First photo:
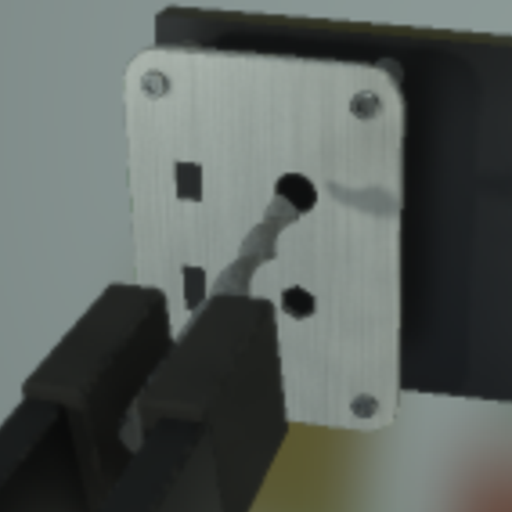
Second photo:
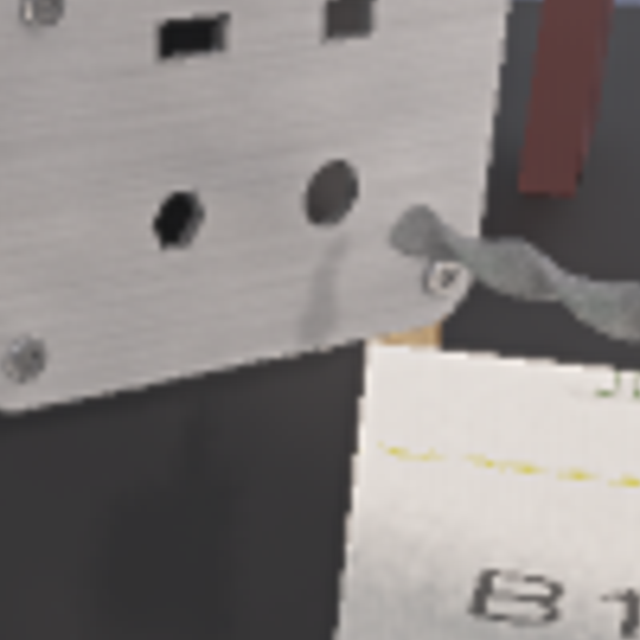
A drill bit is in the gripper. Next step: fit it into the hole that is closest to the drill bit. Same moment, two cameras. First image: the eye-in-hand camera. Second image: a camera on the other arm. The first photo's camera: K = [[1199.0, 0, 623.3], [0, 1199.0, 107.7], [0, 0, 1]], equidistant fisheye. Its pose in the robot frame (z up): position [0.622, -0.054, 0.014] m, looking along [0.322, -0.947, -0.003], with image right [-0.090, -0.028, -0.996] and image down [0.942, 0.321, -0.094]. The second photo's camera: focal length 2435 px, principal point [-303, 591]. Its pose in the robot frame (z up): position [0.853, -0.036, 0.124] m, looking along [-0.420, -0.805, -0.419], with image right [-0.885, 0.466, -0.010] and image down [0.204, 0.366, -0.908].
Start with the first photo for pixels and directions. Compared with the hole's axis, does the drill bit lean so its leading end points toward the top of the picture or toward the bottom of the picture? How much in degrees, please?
down, 1°
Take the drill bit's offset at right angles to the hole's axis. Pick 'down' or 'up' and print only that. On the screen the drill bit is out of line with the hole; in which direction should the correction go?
down
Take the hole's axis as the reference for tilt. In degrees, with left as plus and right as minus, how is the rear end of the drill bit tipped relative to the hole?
-2°
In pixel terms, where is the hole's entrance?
[295, 193]
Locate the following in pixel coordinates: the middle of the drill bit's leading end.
[286, 208]
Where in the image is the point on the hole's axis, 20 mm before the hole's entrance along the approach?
[254, 252]
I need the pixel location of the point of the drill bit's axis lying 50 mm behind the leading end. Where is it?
[168, 392]
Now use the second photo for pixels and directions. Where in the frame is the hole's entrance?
[331, 194]
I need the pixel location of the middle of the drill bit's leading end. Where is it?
[403, 225]
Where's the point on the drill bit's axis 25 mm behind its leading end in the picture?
[611, 304]
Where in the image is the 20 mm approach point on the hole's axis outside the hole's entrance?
[482, 246]
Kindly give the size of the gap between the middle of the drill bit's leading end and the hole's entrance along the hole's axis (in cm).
0.85 cm
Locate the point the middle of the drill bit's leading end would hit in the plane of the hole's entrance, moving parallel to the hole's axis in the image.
[342, 204]
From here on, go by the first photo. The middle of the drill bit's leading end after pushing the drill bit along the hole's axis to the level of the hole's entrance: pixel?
[302, 185]
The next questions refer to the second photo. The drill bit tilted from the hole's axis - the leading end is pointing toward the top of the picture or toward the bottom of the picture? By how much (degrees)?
up, 1°
